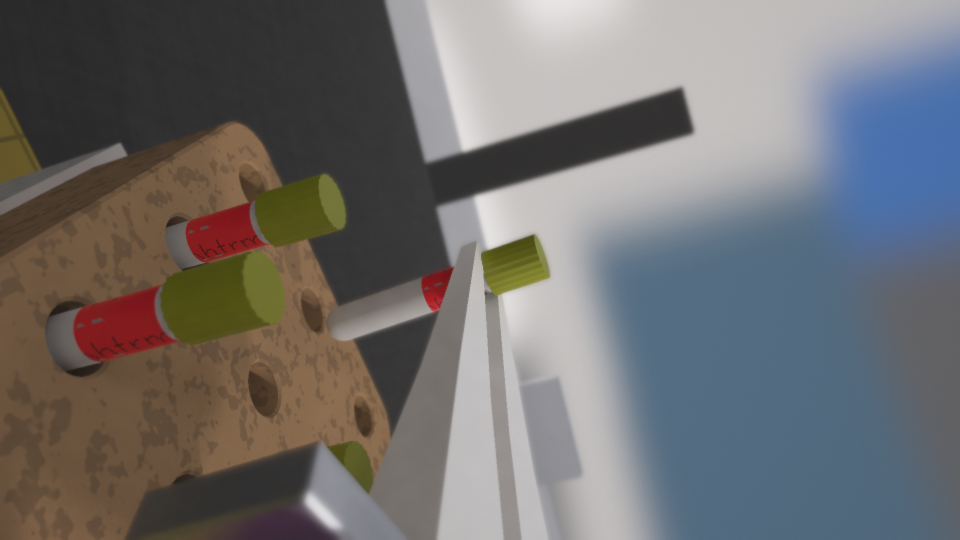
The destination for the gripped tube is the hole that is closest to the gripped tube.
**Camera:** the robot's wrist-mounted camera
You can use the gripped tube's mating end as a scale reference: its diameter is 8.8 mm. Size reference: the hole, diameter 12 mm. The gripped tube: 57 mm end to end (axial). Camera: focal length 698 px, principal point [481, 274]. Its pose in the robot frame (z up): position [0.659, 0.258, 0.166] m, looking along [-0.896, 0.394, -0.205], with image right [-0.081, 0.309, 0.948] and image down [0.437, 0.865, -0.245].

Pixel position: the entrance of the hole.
[313, 309]
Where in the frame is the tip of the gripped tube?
[328, 328]
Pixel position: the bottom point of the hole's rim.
[319, 331]
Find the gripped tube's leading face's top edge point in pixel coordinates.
[326, 320]
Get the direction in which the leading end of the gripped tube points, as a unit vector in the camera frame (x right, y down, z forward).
[-0.92, 0.31, 0.24]
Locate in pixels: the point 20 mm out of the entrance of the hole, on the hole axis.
[382, 291]
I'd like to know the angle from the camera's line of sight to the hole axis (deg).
64
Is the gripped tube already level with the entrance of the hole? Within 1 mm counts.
No
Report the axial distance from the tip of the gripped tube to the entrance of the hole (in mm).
7
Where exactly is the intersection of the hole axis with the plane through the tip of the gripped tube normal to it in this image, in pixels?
[337, 303]
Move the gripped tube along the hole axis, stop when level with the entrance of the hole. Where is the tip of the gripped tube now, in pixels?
[304, 334]
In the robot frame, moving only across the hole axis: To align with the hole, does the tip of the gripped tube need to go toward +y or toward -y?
-y
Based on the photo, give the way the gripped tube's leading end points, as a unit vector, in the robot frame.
[0.00, 0.08, -1.00]
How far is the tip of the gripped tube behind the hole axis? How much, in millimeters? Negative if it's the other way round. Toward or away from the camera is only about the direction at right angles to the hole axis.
-9
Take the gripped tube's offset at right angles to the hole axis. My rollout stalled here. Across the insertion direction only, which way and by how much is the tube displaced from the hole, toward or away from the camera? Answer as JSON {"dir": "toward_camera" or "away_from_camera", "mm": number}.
{"dir": "toward_camera", "mm": 9}
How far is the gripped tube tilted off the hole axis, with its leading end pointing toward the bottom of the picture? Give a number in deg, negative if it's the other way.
4
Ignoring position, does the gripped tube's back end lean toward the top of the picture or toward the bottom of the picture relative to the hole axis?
Up
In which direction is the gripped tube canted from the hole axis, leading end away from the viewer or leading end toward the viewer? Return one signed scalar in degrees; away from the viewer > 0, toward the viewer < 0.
2
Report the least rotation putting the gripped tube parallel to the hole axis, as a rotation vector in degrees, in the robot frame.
[-5, 0, 0]
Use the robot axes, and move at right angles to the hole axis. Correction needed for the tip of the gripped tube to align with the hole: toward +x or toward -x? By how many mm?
10 mm -x
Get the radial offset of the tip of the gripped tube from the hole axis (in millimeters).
10
